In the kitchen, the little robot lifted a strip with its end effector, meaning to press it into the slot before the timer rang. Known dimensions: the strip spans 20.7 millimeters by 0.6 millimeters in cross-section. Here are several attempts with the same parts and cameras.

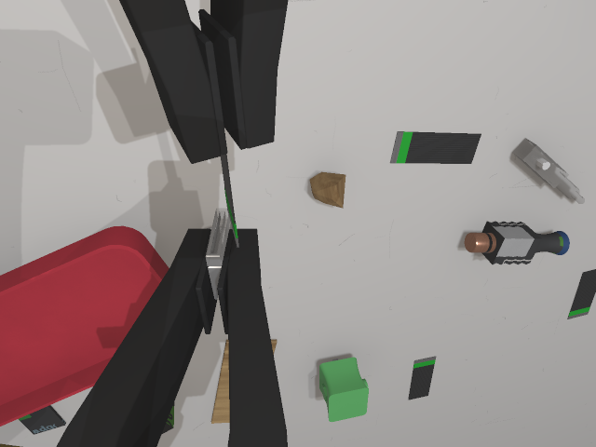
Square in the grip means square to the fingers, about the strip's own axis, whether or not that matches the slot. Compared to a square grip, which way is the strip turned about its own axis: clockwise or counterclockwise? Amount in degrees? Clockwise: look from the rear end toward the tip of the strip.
Clockwise, 10.8°
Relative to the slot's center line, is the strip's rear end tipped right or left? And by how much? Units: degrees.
Right, 0.6°
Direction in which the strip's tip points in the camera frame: [0.00, 0.77, 0.64]
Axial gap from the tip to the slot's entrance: 3.2 mm

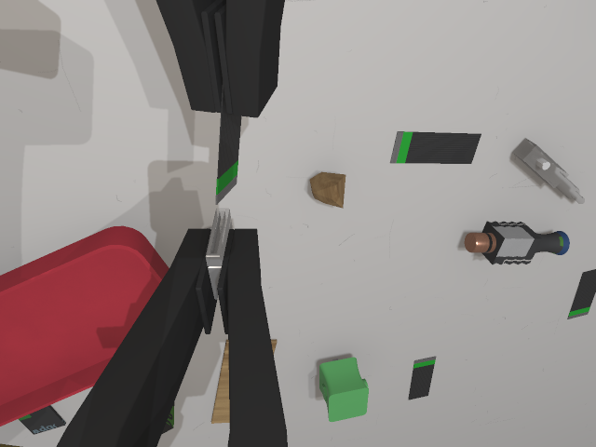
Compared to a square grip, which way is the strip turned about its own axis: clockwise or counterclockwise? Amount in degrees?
Counterclockwise, 0.7°
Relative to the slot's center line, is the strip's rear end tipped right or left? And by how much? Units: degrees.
Right, 11.3°
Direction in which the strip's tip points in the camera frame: [-0.14, 0.87, 0.48]
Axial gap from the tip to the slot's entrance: 3.0 mm

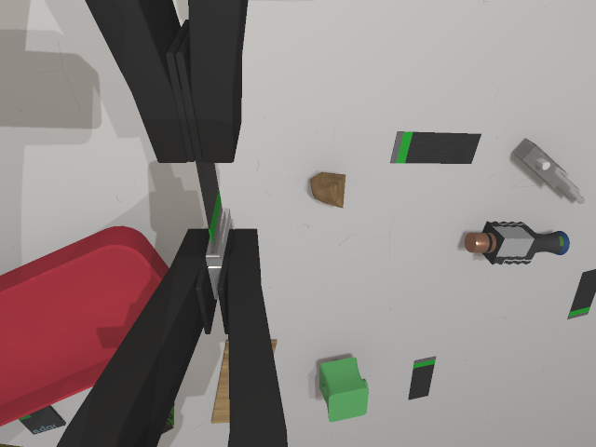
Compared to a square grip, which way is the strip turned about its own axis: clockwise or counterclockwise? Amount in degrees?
0.0°
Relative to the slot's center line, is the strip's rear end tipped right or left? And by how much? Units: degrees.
0.0°
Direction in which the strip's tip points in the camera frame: [0.00, 0.73, 0.68]
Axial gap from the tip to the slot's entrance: 0.5 mm

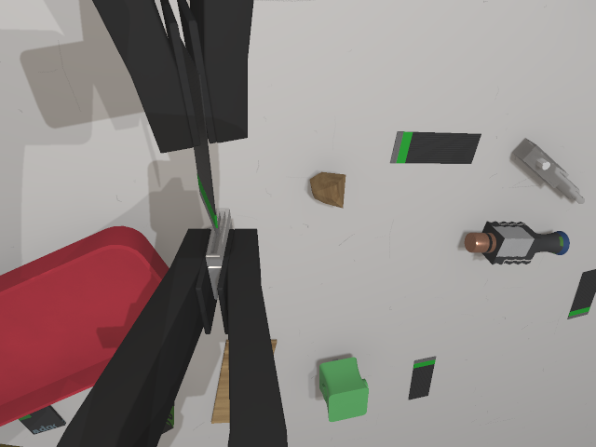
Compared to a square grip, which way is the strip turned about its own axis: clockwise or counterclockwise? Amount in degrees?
Counterclockwise, 5.4°
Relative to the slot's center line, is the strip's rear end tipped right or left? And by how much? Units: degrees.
Right, 2.4°
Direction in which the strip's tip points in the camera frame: [-0.07, 0.67, 0.74]
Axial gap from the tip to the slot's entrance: 8.1 mm

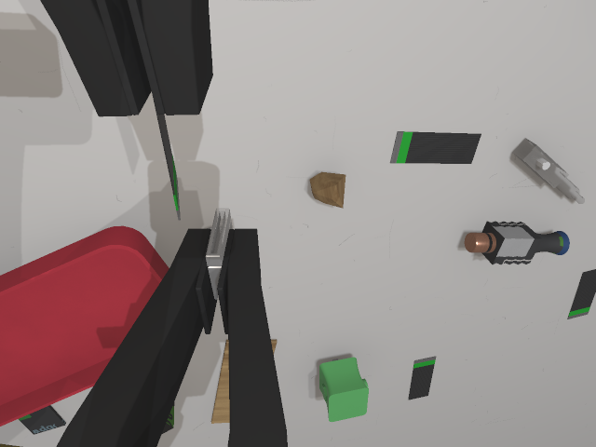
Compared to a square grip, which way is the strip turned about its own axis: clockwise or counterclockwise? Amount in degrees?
Counterclockwise, 13.8°
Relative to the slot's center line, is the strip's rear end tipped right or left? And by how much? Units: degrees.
Right, 1.8°
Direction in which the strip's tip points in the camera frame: [-0.04, 0.72, 0.69]
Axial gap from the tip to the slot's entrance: 17.1 mm

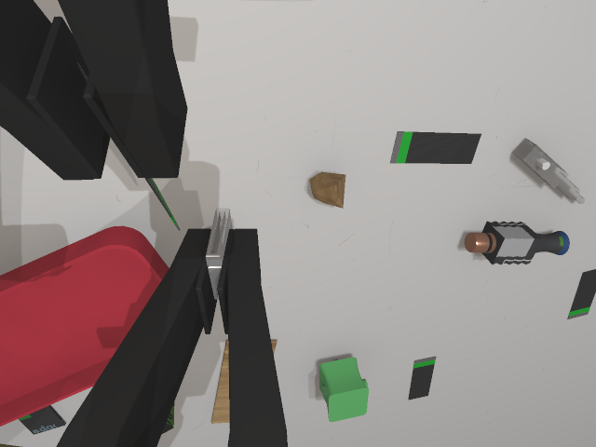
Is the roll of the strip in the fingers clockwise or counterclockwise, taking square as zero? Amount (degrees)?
Counterclockwise, 30.9°
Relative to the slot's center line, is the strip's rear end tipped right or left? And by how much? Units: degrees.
Left, 8.2°
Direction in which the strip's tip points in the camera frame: [0.03, 0.44, 0.90]
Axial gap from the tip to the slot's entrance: 9.2 mm

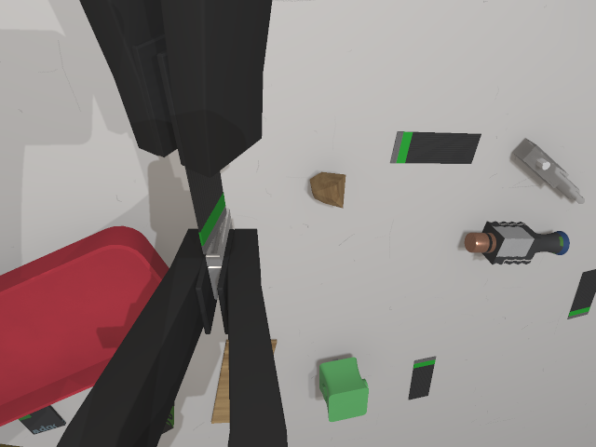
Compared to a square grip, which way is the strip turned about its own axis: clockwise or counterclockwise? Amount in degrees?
Counterclockwise, 19.2°
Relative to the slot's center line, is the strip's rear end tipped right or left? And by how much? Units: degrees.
Right, 0.2°
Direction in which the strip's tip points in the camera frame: [0.00, 0.73, 0.68]
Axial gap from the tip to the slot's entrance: 1.9 mm

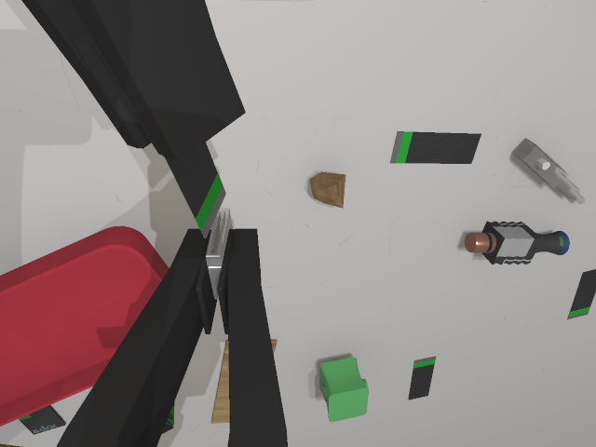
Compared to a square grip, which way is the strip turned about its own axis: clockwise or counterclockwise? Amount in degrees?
Counterclockwise, 29.3°
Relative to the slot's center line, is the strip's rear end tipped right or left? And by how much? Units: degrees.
Left, 9.7°
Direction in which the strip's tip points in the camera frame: [0.15, 0.65, 0.74]
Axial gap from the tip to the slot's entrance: 7.2 mm
